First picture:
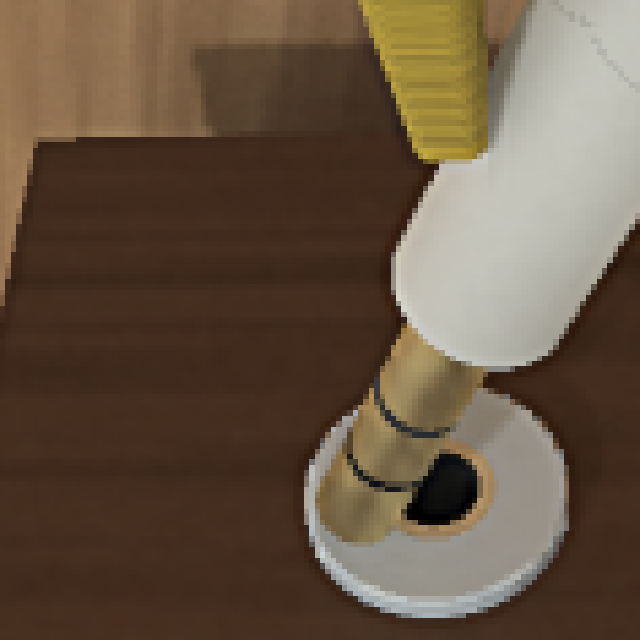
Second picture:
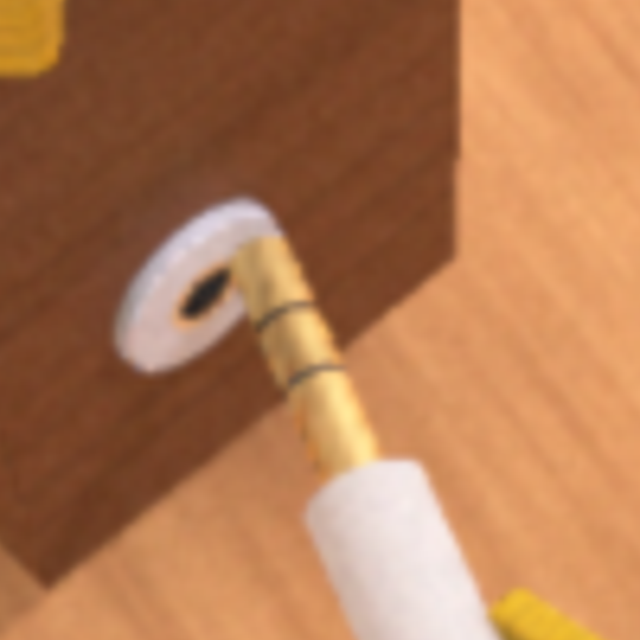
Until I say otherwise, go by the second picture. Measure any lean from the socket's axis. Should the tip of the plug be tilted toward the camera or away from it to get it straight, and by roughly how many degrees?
Toward the camera, 9°
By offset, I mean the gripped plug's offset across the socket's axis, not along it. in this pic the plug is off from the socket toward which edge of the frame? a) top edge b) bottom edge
a
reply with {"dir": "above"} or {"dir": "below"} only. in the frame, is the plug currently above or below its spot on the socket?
{"dir": "above"}
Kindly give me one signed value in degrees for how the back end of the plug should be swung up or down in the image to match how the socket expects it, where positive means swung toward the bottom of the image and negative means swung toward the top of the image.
-20°
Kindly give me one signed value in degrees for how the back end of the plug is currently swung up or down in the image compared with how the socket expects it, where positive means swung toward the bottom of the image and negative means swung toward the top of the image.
+20°
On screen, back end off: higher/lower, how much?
Lower, 20°
